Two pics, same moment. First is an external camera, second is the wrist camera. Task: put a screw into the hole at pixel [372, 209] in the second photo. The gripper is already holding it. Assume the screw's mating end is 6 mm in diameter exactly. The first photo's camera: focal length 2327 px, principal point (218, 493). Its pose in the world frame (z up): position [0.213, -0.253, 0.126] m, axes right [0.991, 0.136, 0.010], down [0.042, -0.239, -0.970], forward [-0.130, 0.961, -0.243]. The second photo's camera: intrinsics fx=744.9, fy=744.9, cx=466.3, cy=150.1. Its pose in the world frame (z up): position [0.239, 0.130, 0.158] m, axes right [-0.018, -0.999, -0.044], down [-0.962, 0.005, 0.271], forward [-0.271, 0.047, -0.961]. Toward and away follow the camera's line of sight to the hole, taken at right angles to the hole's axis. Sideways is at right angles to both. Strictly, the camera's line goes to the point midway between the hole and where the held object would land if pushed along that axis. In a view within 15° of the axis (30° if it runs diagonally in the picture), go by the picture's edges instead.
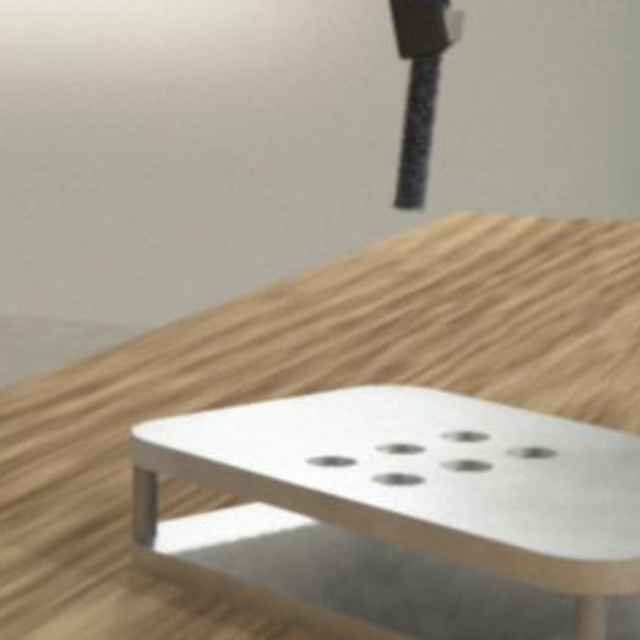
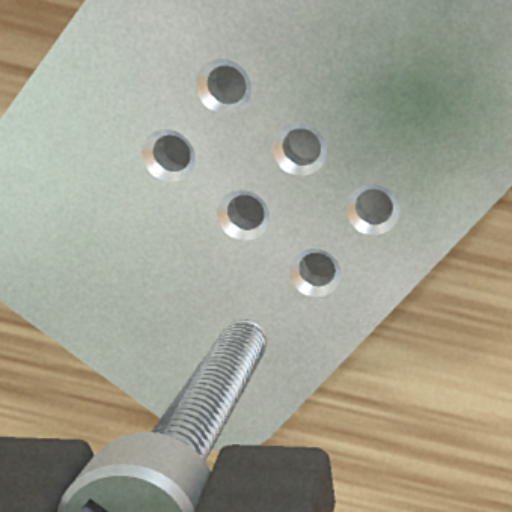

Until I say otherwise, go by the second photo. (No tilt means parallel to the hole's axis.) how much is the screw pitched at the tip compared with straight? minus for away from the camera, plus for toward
-6°
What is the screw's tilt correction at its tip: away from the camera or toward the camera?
The tip needs 6° toward the camera.
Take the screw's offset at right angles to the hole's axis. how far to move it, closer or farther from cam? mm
closer, 4 mm
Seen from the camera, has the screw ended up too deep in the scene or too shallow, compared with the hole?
Too deep
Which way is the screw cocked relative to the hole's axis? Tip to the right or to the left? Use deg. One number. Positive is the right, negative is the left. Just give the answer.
-1
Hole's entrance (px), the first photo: (398, 479)
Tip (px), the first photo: (408, 208)
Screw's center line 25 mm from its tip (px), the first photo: (425, 68)
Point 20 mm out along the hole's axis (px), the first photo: (401, 370)
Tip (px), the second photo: (244, 340)
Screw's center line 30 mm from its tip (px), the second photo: (152, 488)
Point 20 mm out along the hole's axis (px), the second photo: (352, 252)
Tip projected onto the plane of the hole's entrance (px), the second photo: (328, 209)
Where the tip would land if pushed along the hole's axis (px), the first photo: (400, 468)
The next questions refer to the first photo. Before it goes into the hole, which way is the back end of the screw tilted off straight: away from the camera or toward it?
The back end is tilted 4° toward the camera.
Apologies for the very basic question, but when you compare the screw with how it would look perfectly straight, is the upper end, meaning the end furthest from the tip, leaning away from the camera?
No
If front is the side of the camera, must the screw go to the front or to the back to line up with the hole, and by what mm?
To the front, 8 mm.
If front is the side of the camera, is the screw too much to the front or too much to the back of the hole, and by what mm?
Too much to the back, 8 mm.
